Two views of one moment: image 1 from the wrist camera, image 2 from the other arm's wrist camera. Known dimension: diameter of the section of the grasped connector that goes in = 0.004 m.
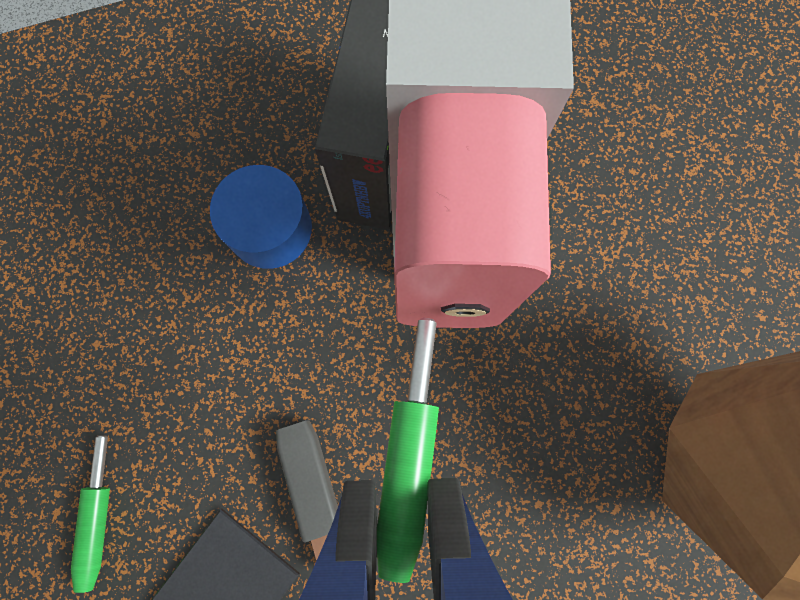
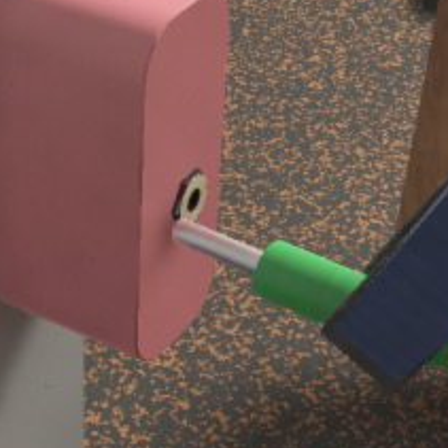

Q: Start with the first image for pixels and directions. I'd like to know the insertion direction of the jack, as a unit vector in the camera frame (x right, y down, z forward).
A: [0.03, -0.98, 0.22]
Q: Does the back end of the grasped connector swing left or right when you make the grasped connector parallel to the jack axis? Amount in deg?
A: 6 deg right
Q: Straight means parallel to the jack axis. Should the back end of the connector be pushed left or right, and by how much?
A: Right, 6°
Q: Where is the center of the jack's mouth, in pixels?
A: [465, 312]
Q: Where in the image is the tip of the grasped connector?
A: [427, 319]
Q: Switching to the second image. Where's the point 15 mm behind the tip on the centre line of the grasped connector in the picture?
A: [253, 261]
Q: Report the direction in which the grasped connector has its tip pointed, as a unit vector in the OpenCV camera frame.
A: [-0.79, -0.32, 0.52]
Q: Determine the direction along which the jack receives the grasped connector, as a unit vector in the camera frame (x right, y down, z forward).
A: [-0.85, -0.30, 0.42]
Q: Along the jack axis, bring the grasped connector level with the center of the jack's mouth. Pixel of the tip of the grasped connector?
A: [168, 225]
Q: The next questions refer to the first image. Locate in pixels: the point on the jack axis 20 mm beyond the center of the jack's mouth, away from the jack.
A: [465, 409]
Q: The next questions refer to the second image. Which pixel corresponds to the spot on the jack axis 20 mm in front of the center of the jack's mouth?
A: [303, 240]
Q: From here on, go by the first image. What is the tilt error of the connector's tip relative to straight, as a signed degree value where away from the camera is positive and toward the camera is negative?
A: +3°
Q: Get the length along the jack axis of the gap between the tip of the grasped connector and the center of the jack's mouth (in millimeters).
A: 1.5
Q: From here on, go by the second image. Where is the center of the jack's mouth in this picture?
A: [193, 200]
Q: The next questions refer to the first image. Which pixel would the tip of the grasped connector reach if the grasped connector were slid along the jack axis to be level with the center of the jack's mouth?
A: [427, 312]
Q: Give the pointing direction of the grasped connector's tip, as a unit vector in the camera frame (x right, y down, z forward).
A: [0.14, -0.96, 0.25]
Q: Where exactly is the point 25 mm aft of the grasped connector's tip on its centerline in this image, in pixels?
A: [411, 439]
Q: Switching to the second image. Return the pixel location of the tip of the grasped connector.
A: [176, 228]
